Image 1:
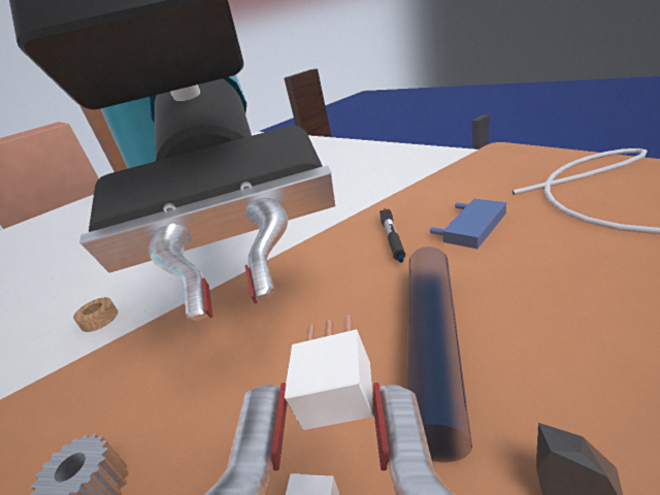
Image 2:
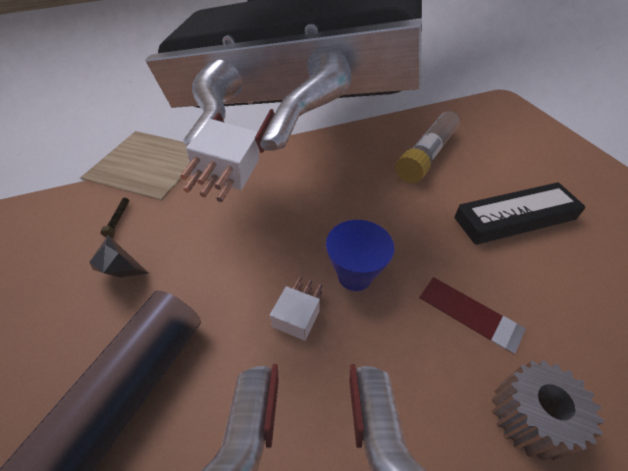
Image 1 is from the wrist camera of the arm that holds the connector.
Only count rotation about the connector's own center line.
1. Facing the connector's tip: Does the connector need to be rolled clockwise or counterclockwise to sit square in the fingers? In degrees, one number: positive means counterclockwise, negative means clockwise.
19
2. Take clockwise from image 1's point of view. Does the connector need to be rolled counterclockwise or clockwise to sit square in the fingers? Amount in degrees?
19° clockwise
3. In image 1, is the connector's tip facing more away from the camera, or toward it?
away
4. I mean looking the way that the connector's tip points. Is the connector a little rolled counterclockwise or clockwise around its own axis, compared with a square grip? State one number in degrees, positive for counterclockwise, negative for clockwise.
19
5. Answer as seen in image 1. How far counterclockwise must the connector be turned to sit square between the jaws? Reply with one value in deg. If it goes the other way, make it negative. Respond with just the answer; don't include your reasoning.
-19
